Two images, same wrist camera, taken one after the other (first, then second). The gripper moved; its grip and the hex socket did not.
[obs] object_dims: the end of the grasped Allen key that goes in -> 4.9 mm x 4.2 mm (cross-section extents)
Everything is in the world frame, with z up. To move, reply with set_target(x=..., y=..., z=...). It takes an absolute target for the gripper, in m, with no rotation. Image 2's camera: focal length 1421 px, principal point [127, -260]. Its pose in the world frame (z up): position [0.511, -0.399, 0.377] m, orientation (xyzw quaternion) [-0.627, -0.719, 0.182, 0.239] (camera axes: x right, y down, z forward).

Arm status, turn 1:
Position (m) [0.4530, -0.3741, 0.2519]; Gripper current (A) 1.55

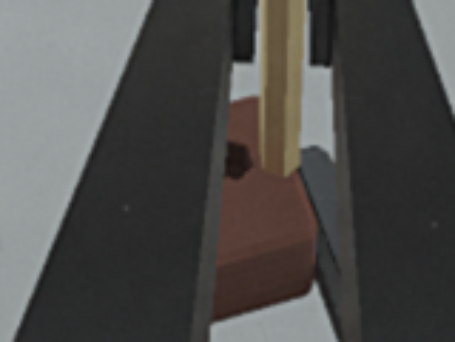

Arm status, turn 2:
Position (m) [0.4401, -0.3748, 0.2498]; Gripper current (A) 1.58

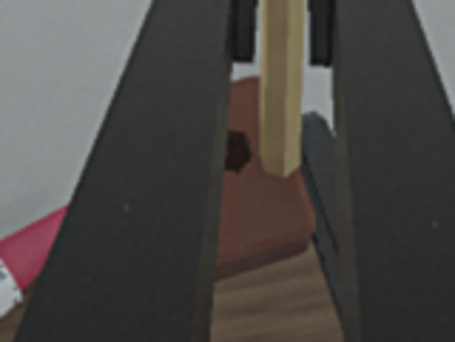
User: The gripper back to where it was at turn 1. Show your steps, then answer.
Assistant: Now at [0.4401, -0.3748, 0.2498]
Move by [0.0129, 0.0007, 0.0021]
x: 0.4401 + 0.0129 = 0.4530
y: -0.3748 + 0.0007 = -0.3741
z: 0.2498 + 0.0021 = 0.2519
Final answer: set_target(x=0.4530, y=-0.3741, z=0.2519)
